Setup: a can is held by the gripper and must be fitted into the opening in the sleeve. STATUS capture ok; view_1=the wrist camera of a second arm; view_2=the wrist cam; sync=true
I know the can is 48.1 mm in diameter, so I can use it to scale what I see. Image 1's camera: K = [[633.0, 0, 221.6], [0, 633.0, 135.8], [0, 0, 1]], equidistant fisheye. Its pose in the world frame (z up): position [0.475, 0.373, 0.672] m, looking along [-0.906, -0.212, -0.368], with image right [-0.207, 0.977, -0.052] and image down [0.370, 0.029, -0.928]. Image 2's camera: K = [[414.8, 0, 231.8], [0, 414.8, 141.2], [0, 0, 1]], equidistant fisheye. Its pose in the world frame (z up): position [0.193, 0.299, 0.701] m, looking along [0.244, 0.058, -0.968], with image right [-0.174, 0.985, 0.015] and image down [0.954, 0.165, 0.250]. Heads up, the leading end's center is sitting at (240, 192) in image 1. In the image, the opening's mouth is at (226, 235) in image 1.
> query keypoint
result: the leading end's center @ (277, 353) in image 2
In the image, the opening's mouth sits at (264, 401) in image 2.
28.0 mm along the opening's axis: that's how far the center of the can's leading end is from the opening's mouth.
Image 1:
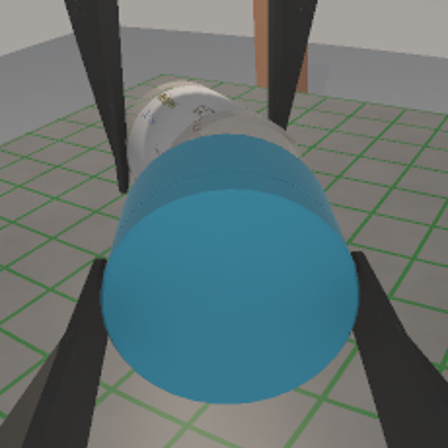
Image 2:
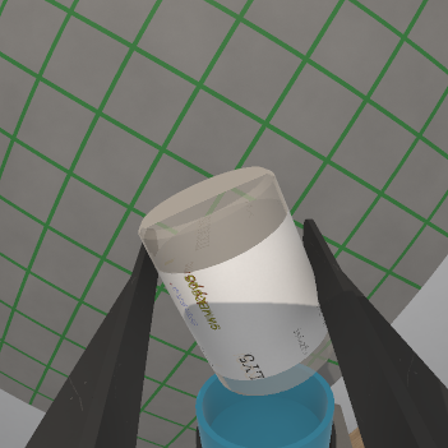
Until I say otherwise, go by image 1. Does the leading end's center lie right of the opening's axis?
yes

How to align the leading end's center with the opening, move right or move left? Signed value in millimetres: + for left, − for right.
5.1

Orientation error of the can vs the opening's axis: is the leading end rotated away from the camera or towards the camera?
towards

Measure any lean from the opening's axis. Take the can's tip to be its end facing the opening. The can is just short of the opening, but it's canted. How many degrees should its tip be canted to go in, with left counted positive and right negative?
+19°

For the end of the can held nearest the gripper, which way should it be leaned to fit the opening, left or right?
right

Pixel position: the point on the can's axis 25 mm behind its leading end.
(213, 168)

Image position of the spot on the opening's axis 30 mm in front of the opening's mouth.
(224, 191)

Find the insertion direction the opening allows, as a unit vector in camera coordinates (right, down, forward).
[0.02, 0.32, -0.95]

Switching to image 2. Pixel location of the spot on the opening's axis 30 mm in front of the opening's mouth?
(263, 349)

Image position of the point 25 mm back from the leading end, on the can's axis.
(253, 304)

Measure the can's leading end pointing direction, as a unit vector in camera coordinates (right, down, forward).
[0.39, 0.91, 0.15]

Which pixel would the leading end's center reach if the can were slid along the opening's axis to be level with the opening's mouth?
(277, 400)

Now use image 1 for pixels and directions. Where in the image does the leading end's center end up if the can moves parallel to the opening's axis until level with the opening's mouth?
(245, 232)
